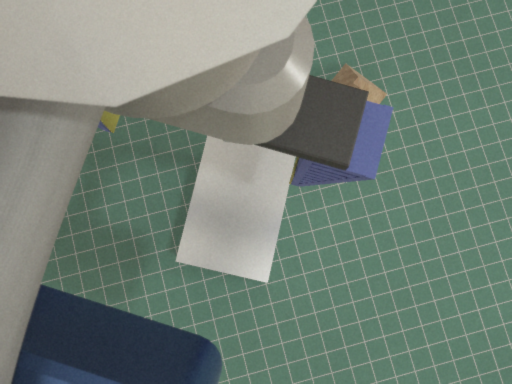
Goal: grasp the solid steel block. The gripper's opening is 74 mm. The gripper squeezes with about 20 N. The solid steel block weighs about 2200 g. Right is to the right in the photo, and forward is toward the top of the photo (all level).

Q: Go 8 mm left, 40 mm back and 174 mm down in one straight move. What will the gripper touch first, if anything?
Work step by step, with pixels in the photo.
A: Path of the gripper's tip: (204, 147) to (214, 261)
Height above the table: 161 mm to -13 mm
After 97 mm, a finger hits the solid steel block at (270, 250).
Answer: The solid steel block
